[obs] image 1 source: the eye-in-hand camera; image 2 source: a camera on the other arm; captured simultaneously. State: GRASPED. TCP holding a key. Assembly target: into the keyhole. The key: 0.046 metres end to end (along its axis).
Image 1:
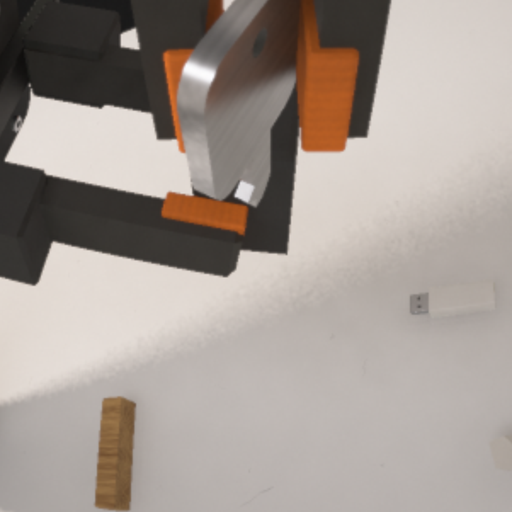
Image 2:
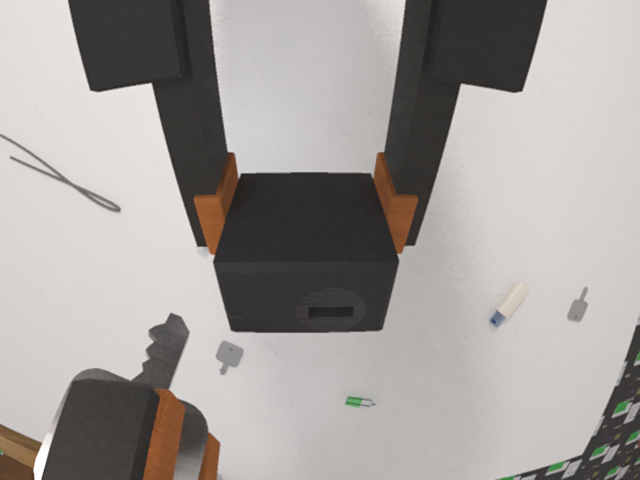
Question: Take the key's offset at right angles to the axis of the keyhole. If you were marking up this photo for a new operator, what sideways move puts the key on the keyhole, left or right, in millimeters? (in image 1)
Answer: Right, 1.9 mm
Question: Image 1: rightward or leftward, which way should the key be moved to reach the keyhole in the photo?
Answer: rightward
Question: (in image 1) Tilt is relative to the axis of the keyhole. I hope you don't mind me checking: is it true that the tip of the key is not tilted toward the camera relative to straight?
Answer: Yes
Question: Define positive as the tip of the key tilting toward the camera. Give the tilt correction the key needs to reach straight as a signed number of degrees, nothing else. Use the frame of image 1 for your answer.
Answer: 6
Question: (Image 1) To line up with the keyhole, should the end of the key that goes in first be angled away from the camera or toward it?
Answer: toward
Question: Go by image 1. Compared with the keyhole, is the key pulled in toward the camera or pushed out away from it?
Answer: Pulled in
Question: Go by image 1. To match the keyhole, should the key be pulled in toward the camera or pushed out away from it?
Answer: Pushed out
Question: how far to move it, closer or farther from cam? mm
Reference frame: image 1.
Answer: farther, 33.7 mm
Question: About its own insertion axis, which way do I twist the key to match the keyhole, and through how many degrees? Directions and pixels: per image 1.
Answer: Counterclockwise, through 20 degrees.
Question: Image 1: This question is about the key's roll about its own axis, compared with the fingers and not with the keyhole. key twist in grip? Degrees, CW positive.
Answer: +27°
